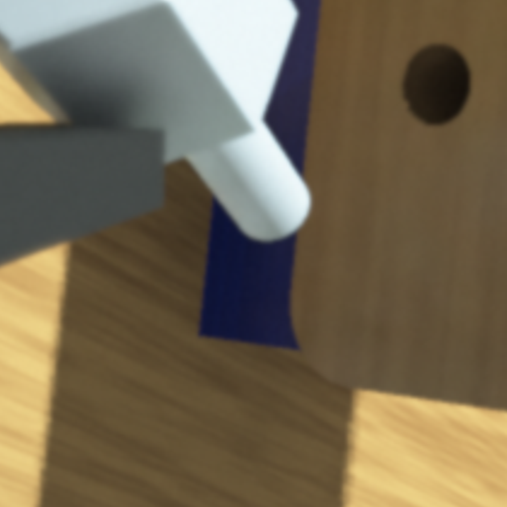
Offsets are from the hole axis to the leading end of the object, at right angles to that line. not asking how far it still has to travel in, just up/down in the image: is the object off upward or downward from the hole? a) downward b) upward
a

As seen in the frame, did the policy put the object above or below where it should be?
Below

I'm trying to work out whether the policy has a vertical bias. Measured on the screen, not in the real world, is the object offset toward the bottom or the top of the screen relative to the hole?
Bottom

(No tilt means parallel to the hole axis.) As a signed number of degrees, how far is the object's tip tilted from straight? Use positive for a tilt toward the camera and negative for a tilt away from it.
-21°

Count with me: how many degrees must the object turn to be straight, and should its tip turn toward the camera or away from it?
21 degrees, toward the camera.

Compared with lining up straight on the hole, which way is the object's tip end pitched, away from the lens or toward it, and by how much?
Away from the lens, 21°

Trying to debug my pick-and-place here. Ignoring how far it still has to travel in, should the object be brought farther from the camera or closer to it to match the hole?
Closer

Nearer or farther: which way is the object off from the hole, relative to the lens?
Farther

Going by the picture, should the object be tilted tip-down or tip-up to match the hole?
tip-up

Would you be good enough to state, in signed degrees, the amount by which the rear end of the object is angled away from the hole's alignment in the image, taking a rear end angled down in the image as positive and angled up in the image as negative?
-24°

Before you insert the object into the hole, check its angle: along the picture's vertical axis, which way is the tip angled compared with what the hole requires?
Down
